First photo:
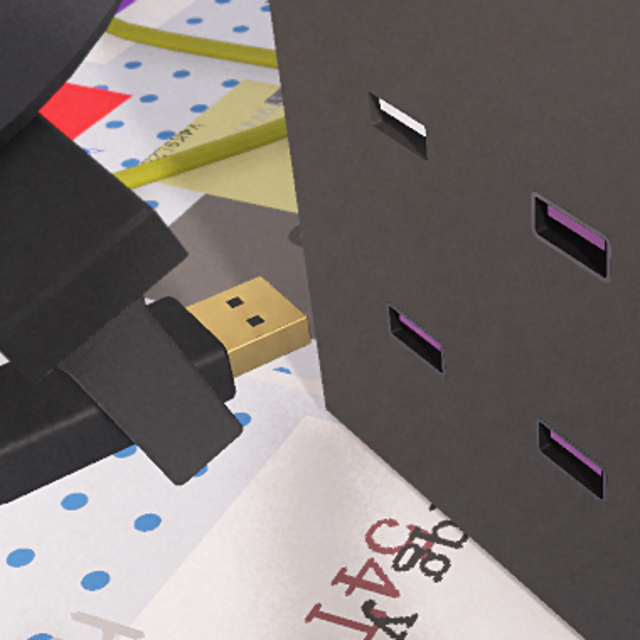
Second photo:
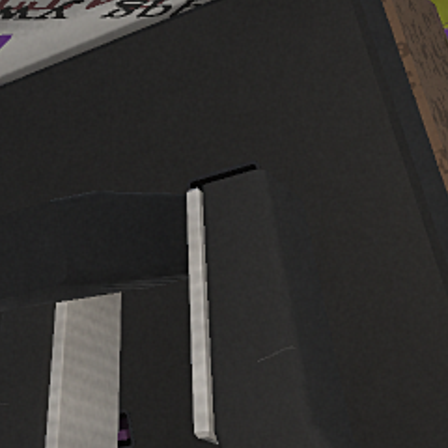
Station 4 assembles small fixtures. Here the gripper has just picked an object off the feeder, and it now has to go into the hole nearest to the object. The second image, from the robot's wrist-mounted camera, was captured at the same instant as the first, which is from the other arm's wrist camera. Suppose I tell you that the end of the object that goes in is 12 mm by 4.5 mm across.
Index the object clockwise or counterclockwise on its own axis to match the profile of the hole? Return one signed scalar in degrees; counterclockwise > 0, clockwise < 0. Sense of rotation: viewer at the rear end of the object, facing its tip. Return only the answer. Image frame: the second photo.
0
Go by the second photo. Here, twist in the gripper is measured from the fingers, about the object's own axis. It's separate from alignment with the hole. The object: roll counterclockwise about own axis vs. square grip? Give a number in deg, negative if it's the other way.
0
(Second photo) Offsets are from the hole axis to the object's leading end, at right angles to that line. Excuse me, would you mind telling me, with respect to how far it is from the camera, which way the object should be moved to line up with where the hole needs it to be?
Farther from the camera
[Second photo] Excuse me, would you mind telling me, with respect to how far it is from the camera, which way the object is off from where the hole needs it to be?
Too near the camera
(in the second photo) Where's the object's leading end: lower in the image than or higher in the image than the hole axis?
lower
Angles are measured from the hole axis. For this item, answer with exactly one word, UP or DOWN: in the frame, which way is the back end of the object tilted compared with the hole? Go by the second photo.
UP
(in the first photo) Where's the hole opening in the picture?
(415, 338)
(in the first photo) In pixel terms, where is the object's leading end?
(286, 308)
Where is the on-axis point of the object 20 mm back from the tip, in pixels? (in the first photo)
(146, 370)
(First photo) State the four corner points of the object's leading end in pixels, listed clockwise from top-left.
(260, 274), (308, 315), (312, 343), (266, 302)
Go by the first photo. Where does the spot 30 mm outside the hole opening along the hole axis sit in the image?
(221, 428)
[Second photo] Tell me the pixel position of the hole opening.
(225, 187)
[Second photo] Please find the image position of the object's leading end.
(231, 238)
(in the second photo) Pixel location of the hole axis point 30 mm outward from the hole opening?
(124, 190)
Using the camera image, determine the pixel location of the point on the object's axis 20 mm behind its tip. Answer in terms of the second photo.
(160, 244)
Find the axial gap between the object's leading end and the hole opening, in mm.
15.3
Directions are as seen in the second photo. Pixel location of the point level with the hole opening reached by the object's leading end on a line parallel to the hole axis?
(274, 232)
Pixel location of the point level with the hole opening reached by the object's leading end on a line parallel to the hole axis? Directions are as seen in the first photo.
(384, 267)
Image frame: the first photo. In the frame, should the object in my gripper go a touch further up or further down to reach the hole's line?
down
